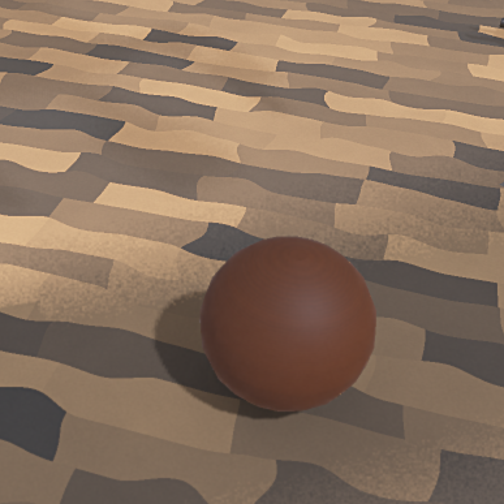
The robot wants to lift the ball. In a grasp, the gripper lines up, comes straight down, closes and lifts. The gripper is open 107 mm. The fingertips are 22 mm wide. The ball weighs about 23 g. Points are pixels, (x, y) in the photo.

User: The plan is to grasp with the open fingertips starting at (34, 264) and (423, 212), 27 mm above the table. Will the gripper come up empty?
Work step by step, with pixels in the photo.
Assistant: Way in: clear.
The fingers overlap it by 6 mm from their tips.
They only catch its edge, so the first finger pushes it aside.
Answer: Yes.
